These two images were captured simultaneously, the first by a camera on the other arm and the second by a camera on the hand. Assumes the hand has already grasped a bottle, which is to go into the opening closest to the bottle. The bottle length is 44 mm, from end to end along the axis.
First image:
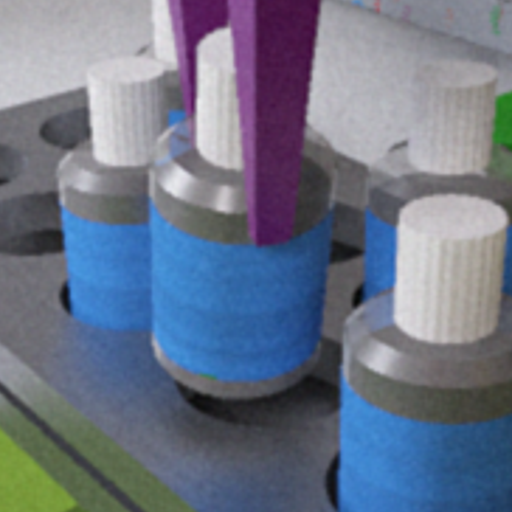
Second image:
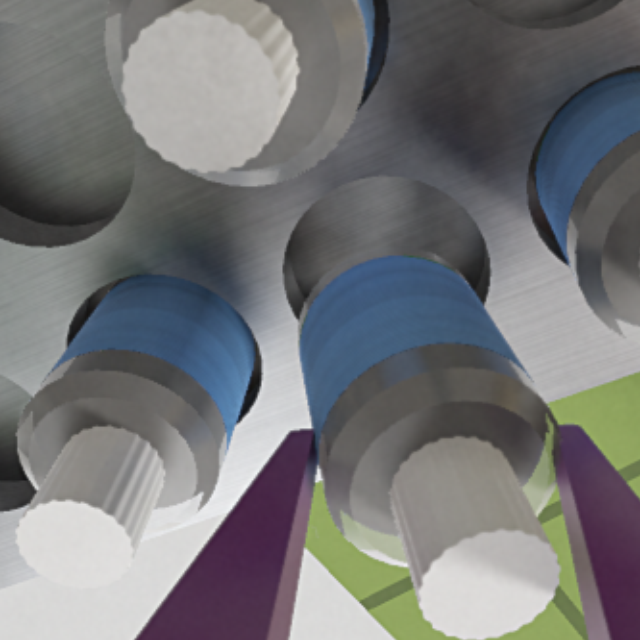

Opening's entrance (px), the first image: [269, 374]
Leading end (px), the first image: [236, 352]
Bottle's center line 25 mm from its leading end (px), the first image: [242, 195]
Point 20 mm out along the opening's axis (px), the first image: [267, 239]
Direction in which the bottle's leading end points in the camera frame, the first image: [0.01, 0.74, 0.67]
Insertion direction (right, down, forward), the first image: [0.06, 0.85, 0.53]
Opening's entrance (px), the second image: [386, 277]
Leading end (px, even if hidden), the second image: [386, 325]
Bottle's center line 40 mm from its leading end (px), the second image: [475, 550]
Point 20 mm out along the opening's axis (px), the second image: [384, 358]
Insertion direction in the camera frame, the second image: [0.01, -0.49, 0.87]
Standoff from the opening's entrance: 4.1 mm
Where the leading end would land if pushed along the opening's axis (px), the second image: [387, 310]
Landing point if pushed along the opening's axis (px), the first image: [237, 379]
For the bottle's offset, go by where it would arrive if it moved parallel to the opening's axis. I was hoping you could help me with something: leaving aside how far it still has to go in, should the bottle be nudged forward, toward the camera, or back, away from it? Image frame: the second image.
forward
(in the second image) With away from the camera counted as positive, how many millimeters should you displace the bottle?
-4.4 mm
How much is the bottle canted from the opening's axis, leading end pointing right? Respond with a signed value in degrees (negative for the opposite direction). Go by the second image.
-11
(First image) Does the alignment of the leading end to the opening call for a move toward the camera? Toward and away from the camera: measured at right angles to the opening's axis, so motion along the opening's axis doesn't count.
No
